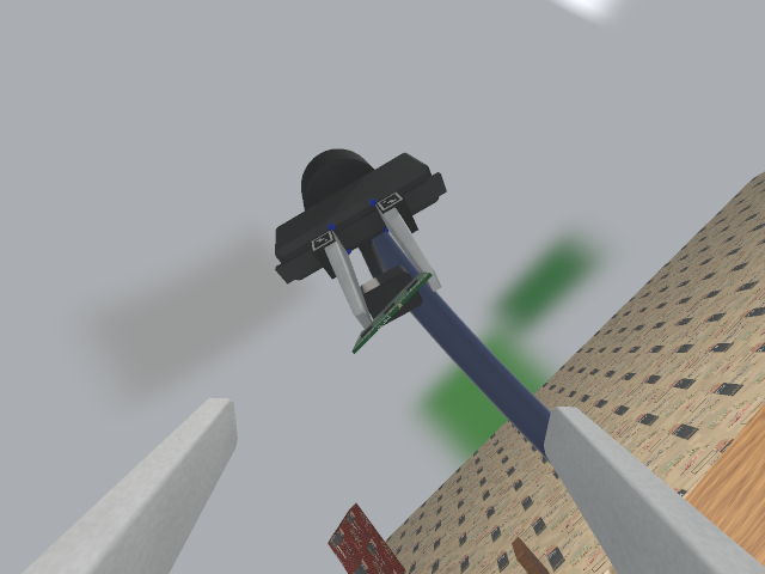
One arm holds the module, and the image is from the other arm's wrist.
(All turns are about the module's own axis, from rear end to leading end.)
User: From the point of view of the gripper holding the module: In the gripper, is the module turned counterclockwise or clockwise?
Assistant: clockwise
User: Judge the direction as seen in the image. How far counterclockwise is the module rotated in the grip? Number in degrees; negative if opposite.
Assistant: +16
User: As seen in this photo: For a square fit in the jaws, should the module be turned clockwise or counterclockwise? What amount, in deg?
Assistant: clockwise, 16 degrees
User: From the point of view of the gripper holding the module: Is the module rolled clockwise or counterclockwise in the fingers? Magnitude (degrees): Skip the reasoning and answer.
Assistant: clockwise, 16 degrees
